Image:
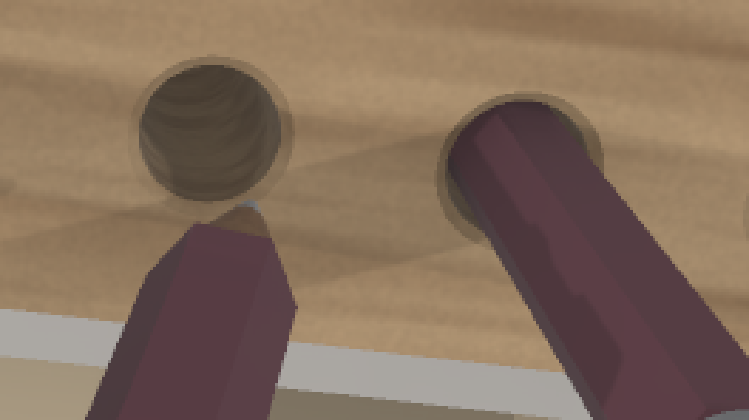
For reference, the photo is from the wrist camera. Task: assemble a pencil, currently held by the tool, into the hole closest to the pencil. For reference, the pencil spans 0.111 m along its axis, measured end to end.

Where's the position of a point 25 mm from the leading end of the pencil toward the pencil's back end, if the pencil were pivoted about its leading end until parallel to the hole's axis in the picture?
(288,339)
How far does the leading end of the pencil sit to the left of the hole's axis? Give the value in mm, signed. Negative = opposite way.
-1.5
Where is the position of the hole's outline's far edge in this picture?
(228,203)
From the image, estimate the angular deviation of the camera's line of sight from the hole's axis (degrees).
16.5°
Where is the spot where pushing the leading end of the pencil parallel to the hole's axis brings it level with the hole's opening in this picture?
(229,129)
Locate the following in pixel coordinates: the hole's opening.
(210,137)
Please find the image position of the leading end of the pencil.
(250,206)
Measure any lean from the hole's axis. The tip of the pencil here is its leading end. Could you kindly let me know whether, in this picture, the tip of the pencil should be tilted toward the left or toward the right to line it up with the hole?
The tip should be tilted toward the left.
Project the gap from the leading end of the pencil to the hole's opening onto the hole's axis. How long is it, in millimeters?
19.0 mm
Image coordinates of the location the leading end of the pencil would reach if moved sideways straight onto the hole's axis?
(229,215)
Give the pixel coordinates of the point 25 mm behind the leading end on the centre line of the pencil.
(195,365)
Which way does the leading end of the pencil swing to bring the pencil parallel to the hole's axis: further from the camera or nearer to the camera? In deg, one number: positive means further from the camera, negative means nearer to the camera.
0.8
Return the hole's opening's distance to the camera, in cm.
16.9 cm
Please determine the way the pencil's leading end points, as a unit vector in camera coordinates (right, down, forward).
[0.24, -0.45, 0.86]
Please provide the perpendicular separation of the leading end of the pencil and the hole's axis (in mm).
1.5 mm
